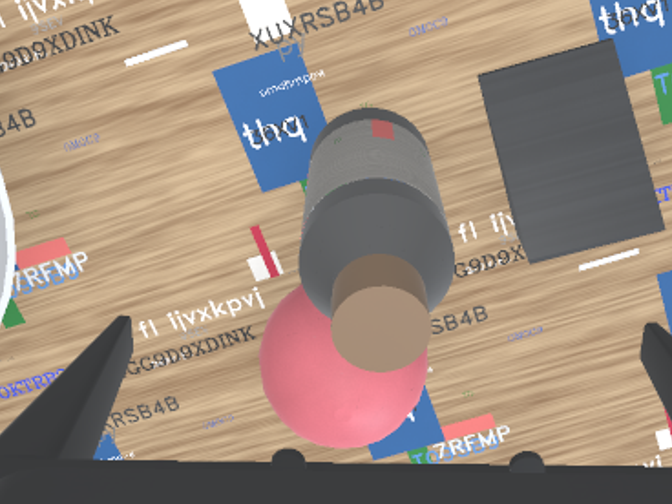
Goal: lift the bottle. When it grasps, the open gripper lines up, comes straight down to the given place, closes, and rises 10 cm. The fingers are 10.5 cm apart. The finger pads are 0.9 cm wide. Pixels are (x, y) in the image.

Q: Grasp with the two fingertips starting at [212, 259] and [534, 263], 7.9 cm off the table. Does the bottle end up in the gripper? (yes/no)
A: yes
